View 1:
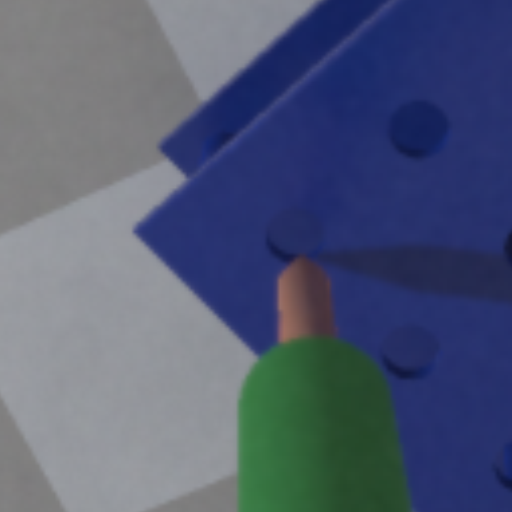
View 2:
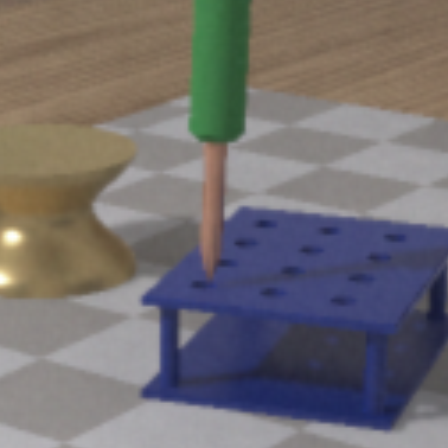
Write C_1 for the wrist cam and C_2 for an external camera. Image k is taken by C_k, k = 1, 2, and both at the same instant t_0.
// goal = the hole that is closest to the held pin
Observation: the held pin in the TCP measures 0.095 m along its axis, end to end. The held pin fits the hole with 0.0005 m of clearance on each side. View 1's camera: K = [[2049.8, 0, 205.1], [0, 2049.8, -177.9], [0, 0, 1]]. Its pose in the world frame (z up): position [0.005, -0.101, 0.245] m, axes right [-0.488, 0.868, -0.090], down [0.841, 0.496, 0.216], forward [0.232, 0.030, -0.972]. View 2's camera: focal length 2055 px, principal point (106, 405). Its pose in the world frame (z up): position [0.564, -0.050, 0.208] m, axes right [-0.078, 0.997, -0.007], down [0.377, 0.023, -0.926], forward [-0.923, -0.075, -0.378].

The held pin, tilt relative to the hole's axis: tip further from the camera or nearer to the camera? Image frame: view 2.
Nearer
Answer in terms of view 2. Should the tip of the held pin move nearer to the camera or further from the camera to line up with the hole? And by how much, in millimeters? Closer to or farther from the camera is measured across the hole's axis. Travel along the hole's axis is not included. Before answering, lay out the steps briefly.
View 2: tip at (209, 282), hole at (203, 284)
View 1: tip at (301, 258), hole at (295, 236)
Let g be the gap along the axis, d the offset away from view 2's camera, and s the offset to the right in view 2
s ≈ 1.5 mm
In view 2 it looks 0.6 mm out along the axis: 0.95 g + 0.32 d = 0.6
In view 1 it looks 2.2 mm out along the axis: 0.41 g - 0.85 d + 0.34 s = 2.2
Solving: g = 1.1 mm, d = -1.4 mm
Answer: Further, 1.4 mm
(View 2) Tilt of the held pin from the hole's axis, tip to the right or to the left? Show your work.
Tip at (209, 282)
50 mm back along its center line: (219, 76)
If it were straight, that would be at (212, 80)
The difference has a component of 7.0 px to the right
At about 4.25 px/mm, that's 7.0 / 4.25 = 1.6 mm
Its back end leans asin(1.6 / 50) = 2° that way, so its tip points to the left
Answer: Left
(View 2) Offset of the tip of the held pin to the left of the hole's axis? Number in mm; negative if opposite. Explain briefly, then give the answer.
Tip at (209, 282), hole at (203, 284)
Gap along the axis ≈ 1.1 mm
Pushed straight in, it lands at (209, 286)
Its miss has a component of 6.3 px to the right
Scale that way ≈ 4.1 px/mm
Offset = 6.3 / 4.1 = 1.5 mm
Answer: -1.5
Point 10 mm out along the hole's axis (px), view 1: (290, 277)
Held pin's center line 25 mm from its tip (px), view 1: (310, 354)
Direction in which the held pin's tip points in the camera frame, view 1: [0.01, -0.14, 0.99]
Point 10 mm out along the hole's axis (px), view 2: (204, 245)
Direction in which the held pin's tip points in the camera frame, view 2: [-0.03, 0.96, 0.28]
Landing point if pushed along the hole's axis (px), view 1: (301, 253)
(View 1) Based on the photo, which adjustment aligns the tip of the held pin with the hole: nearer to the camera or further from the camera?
Nearer
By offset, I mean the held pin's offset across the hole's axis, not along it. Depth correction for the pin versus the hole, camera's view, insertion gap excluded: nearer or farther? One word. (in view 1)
nearer
